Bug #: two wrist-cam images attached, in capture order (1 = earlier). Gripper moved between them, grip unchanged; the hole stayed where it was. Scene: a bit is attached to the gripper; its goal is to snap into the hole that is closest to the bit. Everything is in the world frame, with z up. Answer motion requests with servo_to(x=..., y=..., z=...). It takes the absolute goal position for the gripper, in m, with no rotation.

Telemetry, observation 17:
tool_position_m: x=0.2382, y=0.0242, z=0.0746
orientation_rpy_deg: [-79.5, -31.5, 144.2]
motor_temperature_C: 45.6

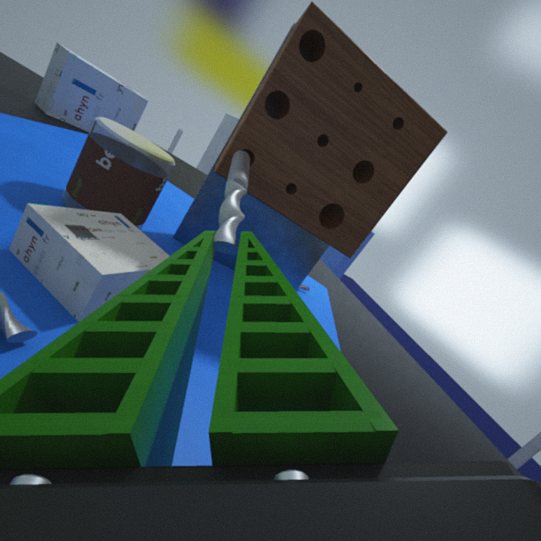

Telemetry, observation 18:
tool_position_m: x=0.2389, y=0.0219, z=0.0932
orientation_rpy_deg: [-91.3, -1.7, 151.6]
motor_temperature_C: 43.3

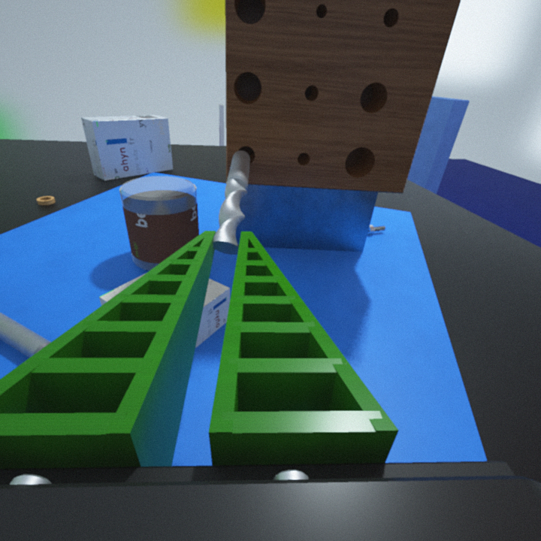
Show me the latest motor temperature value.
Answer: 43.3 C
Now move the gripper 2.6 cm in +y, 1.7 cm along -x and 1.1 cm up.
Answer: servo_to(x=0.2219, y=0.0479, z=0.1042)
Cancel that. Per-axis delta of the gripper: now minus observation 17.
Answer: x=0.0007, y=-0.0023, z=0.0186
